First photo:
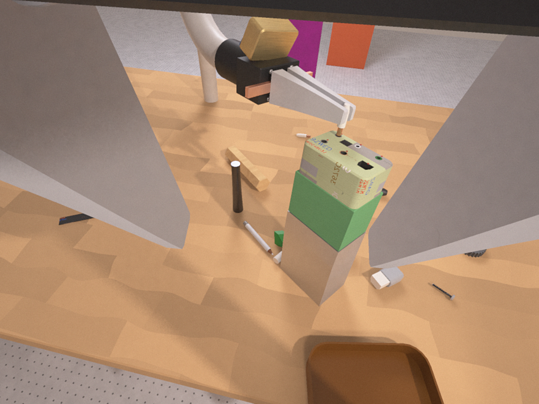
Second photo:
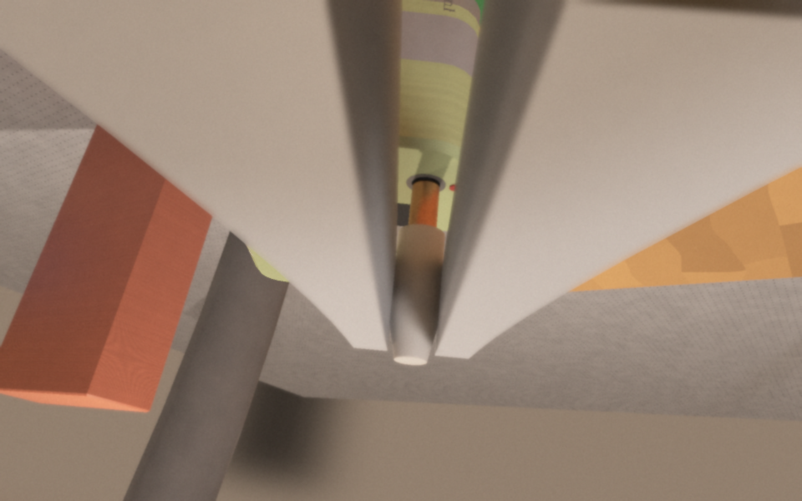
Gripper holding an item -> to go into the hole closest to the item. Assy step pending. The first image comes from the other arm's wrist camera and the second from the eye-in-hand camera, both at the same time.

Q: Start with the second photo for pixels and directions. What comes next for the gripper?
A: It's lined up and straight, so slide it straight in.
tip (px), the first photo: (338, 135)
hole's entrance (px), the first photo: (338, 135)
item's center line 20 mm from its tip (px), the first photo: (343, 118)
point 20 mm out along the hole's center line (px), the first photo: (343, 118)
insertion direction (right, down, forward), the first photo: [-0.09, 0.73, 0.68]
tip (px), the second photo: (426, 184)
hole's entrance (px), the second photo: (425, 183)
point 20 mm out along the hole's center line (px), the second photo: (417, 277)
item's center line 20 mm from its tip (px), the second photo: (417, 277)
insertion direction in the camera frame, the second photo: [0.10, -0.91, 0.39]
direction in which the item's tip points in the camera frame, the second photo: [0.10, -0.92, 0.39]
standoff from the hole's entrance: 0.2 mm
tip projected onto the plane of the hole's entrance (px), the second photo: (426, 183)
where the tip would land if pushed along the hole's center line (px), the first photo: (338, 135)
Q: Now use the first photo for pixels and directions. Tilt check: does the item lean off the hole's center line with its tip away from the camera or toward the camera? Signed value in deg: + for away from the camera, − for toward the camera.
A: 0
